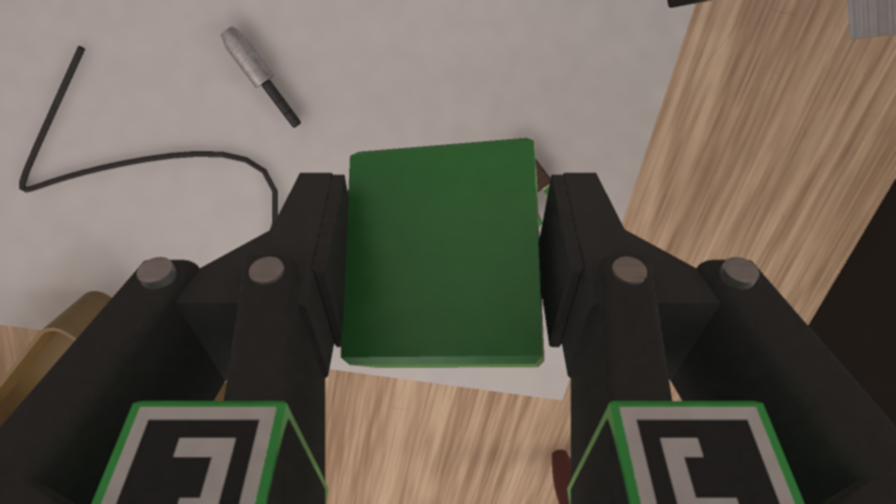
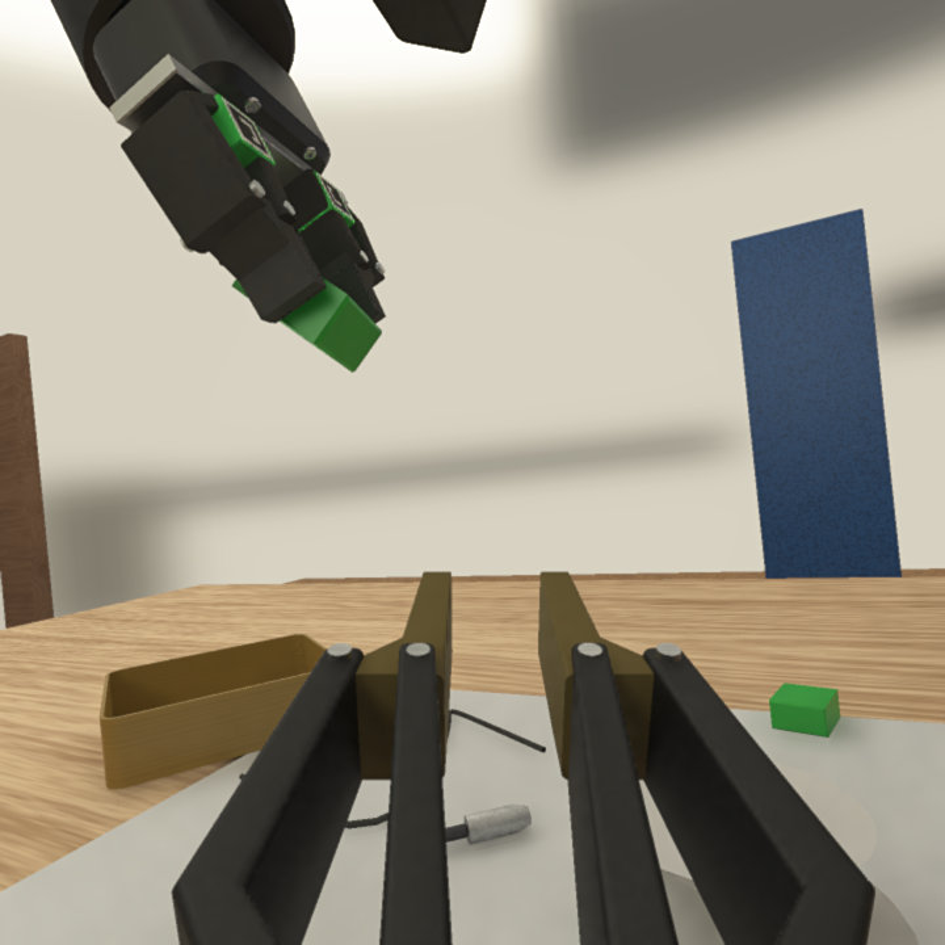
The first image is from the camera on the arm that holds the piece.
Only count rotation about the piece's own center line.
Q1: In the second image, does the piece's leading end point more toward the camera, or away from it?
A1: Toward
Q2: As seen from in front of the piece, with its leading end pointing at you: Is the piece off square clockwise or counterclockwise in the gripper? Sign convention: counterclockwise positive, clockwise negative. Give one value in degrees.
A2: -11
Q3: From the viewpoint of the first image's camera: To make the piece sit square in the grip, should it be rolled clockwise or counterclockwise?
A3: Clockwise
